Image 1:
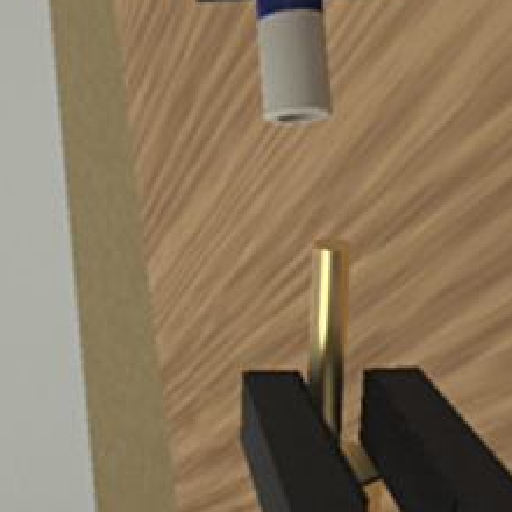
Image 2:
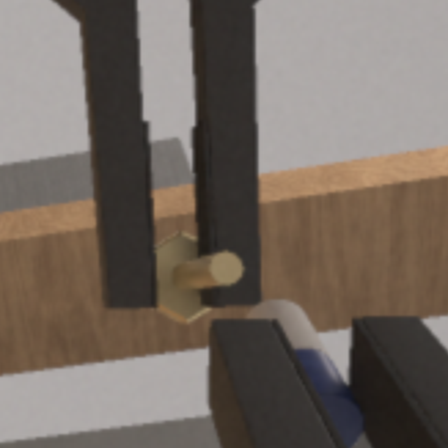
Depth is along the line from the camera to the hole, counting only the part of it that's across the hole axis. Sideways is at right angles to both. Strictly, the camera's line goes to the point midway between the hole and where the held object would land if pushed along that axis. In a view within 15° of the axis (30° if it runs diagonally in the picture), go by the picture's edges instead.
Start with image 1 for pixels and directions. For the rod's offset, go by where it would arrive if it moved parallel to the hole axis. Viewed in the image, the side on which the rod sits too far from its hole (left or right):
Right

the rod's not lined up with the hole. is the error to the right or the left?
to the right

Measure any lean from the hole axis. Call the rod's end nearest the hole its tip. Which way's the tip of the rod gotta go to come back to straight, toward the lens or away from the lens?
Away

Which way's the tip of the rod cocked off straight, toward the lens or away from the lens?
Toward

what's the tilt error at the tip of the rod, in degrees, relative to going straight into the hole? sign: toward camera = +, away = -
+27.2°

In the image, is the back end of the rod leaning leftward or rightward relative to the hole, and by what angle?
Leftward, 6.2°
